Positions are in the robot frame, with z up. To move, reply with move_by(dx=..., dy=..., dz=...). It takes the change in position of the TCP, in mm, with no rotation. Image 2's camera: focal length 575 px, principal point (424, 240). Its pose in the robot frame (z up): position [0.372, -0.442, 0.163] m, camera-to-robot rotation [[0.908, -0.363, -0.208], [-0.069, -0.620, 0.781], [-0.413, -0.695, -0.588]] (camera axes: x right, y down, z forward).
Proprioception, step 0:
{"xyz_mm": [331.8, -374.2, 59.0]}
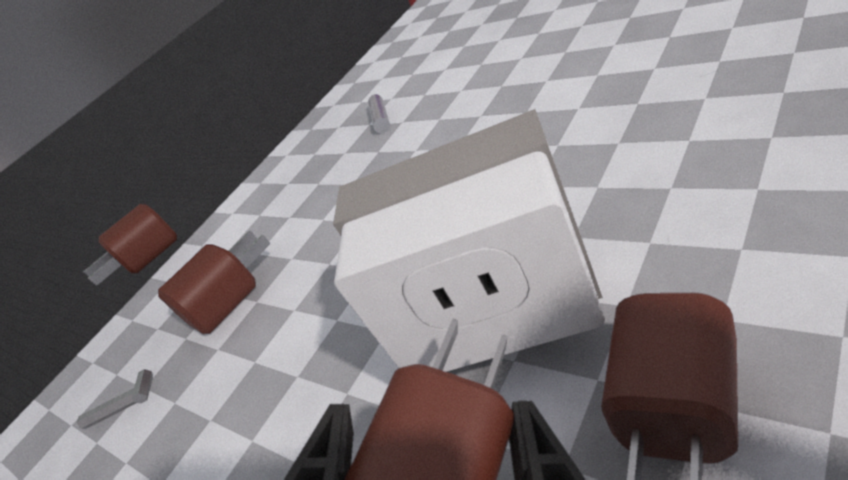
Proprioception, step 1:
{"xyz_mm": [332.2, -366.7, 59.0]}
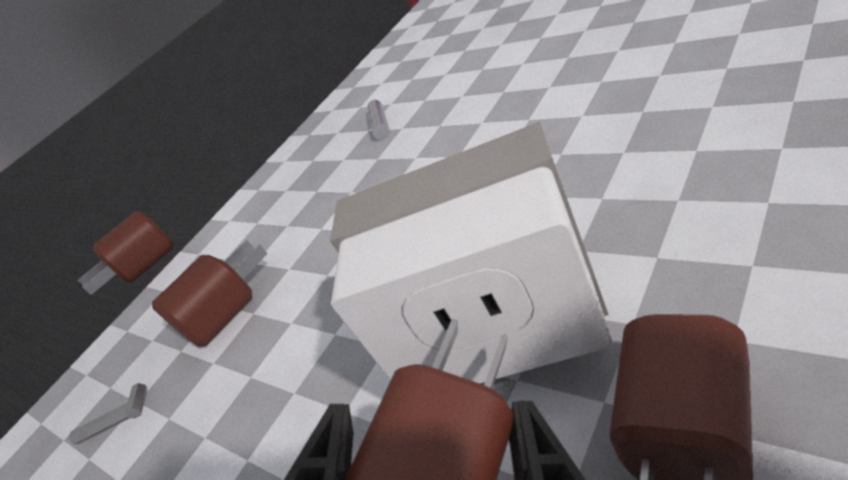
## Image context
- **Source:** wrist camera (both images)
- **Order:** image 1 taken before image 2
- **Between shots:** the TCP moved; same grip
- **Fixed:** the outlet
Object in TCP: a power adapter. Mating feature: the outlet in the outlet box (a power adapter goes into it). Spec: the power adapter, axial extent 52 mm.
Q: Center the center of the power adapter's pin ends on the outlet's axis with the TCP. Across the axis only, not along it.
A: move_by(dx=-1.8, dy=0.1, dz=2.7)

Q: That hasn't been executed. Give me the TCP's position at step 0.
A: [331.8, -374.2, 59.0]
